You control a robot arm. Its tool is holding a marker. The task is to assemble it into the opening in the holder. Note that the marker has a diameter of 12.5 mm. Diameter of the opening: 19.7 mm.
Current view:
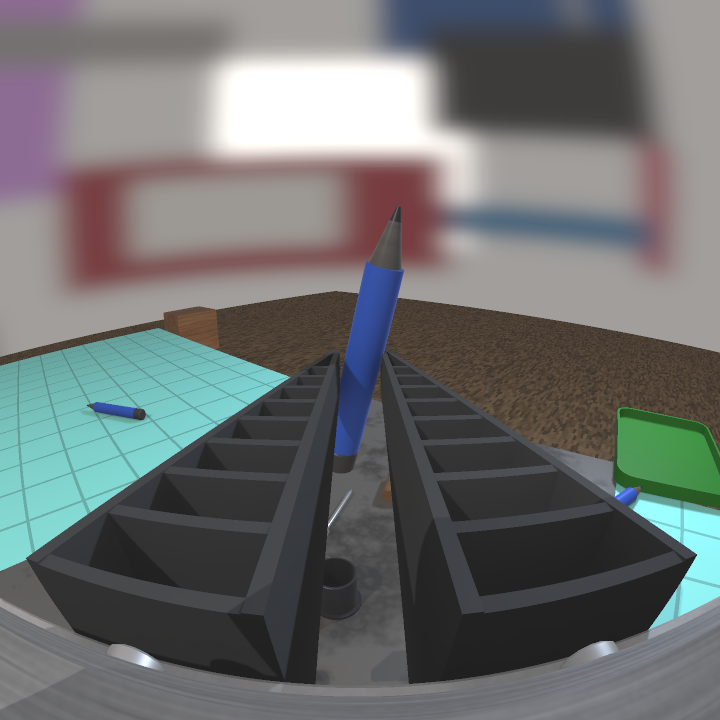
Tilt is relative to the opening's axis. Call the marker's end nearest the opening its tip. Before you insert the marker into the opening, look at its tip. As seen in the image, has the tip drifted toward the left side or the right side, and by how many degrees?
The left side, 12 degrees
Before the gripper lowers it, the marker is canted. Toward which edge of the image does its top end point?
Right
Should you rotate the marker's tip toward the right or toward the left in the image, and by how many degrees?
Toward the right, 12°
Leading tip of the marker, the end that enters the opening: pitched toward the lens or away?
Away
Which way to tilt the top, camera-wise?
Away from the camera.
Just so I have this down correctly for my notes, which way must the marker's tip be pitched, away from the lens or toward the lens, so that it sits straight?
Toward
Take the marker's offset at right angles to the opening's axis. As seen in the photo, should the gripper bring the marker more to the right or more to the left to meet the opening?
It should bring it more to the left.
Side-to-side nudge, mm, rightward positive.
-4.0 mm
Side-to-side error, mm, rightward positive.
4.0 mm
